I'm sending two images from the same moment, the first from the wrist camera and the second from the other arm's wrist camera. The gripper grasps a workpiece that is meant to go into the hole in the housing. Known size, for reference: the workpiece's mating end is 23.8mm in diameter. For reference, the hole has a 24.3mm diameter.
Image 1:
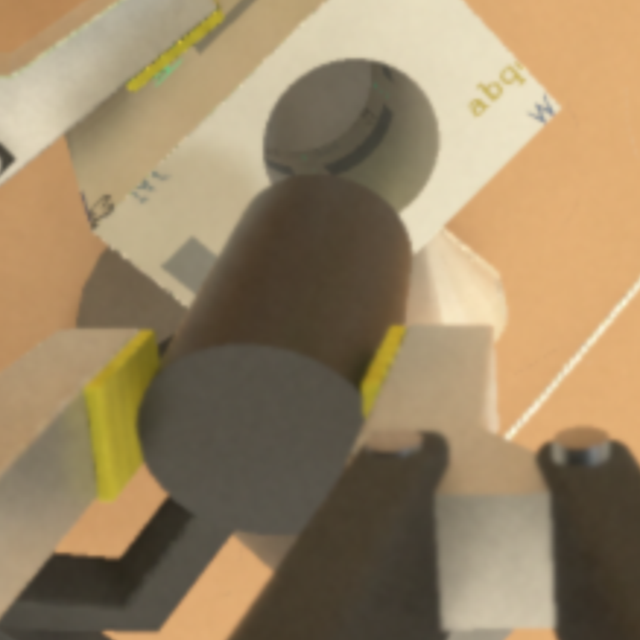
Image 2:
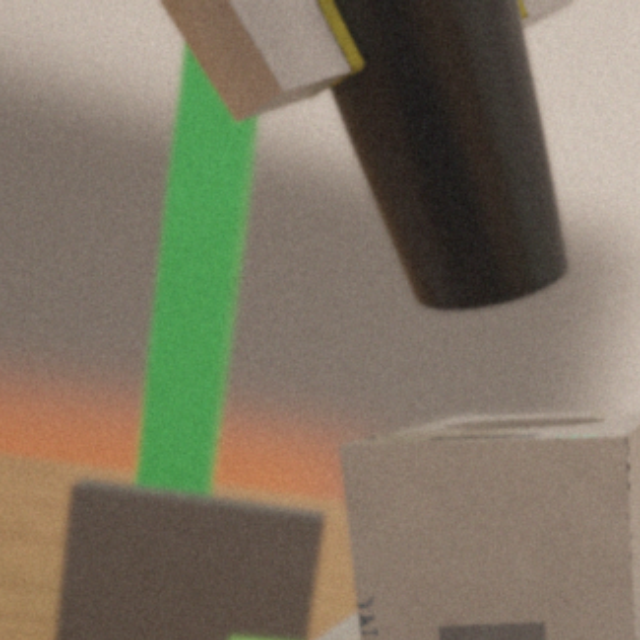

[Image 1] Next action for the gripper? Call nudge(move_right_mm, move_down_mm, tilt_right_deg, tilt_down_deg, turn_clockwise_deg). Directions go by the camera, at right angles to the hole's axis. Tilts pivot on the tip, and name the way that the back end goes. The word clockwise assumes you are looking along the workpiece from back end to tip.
nudge(9.1, -6.3, 23, -10, 0)
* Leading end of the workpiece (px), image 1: [325, 250]
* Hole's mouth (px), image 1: [353, 145]
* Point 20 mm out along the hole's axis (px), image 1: [392, 191]
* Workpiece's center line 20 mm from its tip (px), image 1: [294, 343]
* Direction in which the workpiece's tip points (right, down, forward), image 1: [-0.01, -0.55, 0.84]
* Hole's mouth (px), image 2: [526, 423]
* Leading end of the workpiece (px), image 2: [493, 279]
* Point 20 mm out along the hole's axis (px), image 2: [516, 288]
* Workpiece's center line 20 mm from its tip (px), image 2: [447, 126]
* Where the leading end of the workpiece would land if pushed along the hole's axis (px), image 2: [504, 428]
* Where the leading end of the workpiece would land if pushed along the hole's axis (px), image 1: [290, 198]
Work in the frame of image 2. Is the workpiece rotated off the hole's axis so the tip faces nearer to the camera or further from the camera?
Further
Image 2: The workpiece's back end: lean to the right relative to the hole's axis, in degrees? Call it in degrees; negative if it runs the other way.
-12
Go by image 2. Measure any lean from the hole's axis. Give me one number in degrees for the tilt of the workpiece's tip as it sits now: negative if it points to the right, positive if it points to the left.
-12°
